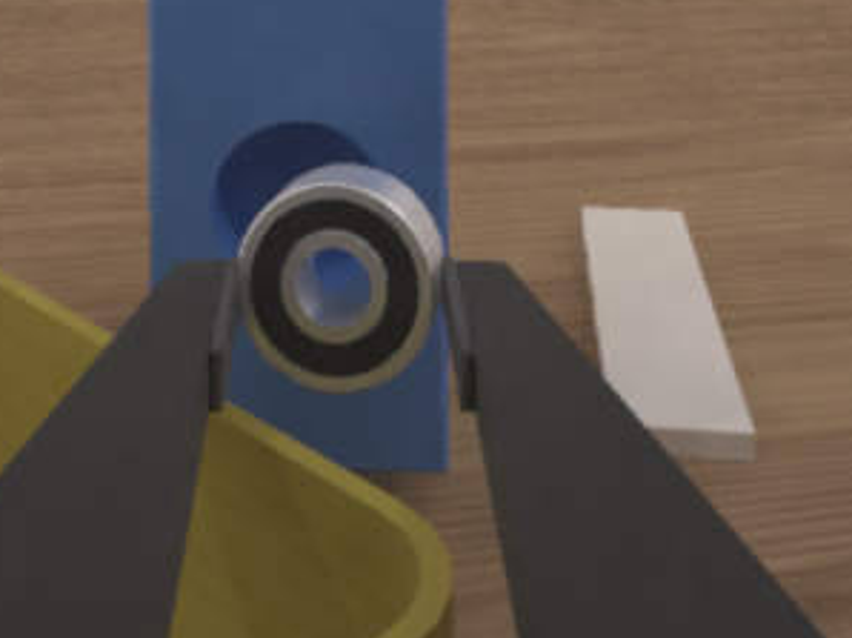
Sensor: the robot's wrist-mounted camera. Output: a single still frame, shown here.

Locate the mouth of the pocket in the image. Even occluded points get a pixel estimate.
(298, 209)
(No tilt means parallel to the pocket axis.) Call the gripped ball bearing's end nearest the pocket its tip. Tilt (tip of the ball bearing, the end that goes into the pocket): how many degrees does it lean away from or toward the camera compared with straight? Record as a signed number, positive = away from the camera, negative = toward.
6°
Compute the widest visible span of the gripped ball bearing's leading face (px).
199 px
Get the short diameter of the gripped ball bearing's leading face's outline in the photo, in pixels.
184 px
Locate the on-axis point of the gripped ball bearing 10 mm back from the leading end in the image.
(334, 286)
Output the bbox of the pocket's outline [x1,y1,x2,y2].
[211, 121, 386, 296]
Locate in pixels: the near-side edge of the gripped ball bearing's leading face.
(353, 164)
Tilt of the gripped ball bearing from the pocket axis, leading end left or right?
right
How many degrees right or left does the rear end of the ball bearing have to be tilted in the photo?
10° right.
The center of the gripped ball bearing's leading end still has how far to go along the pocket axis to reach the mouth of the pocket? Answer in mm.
14.0 mm
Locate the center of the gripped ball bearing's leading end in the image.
(349, 262)
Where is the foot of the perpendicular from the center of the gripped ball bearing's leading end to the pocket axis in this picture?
(295, 251)
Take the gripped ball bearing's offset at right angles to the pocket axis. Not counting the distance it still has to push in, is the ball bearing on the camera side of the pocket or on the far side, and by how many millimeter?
On the far side, 1.1 mm.
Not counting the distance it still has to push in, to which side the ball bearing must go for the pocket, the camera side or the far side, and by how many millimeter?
To the camera side, 1.1 mm.
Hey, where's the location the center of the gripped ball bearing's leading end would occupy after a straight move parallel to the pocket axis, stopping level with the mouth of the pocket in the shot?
(348, 219)
